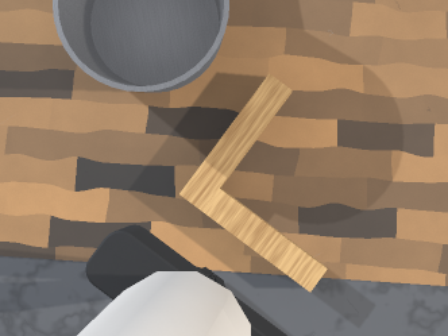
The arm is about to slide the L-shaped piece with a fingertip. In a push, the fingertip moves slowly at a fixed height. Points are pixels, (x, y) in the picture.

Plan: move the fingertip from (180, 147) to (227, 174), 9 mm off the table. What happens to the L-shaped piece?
It slides along with almost no turn.
